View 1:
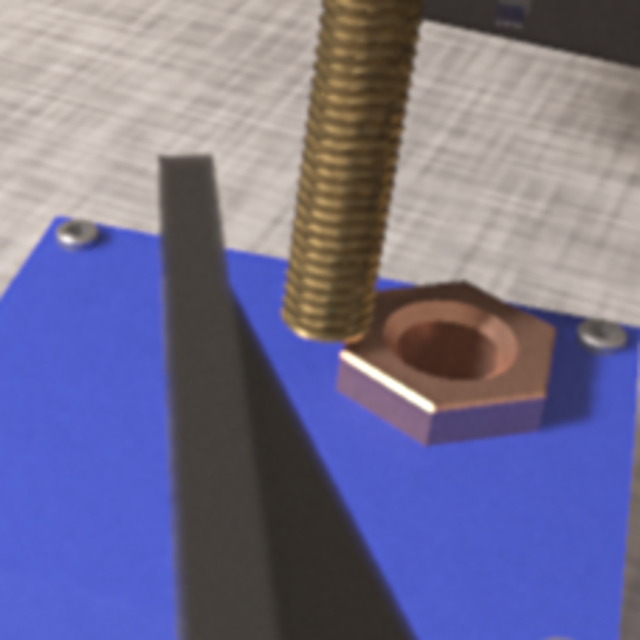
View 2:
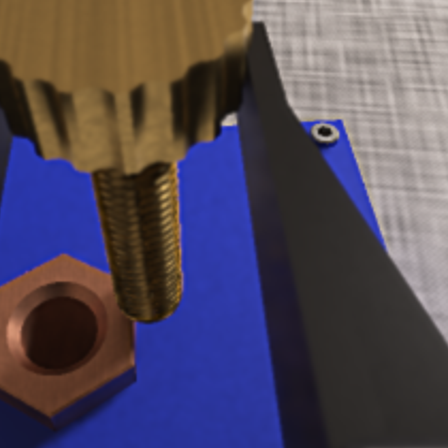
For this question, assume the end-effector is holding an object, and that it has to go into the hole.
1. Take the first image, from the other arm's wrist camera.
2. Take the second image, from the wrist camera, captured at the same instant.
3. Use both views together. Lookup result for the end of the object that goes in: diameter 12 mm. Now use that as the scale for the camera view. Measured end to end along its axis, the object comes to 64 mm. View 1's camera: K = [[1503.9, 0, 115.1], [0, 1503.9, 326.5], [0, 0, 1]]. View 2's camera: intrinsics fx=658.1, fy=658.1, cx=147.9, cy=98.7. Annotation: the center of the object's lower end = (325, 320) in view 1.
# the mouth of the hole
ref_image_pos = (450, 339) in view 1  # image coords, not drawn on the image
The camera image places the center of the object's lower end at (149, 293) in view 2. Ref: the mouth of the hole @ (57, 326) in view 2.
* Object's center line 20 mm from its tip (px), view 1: (345, 184)
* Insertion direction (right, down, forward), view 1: [-0.01, 0.80, 0.60]
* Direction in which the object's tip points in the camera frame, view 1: [-0.05, 0.83, 0.56]
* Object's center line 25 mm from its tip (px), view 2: (138, 210)
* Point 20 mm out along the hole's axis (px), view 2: (39, 259)
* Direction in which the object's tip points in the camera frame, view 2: [0.06, 0.69, 0.72]
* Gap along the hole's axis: 2.1 mm
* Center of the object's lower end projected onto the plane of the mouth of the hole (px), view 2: (149, 299)
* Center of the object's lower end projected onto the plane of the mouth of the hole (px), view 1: (323, 333)
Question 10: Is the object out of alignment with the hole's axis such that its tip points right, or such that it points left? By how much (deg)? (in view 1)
1° left
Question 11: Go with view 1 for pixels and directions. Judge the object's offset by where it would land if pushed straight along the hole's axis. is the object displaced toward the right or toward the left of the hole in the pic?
toward the left
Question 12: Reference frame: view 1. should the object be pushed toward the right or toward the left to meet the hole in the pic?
toward the right
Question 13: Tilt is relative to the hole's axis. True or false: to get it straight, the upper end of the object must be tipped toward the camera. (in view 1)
True
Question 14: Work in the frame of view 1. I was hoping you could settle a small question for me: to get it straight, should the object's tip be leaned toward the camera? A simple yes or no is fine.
No
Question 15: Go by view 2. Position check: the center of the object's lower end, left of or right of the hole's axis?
Right
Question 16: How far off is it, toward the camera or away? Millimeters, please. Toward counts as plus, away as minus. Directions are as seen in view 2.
-1.3 mm
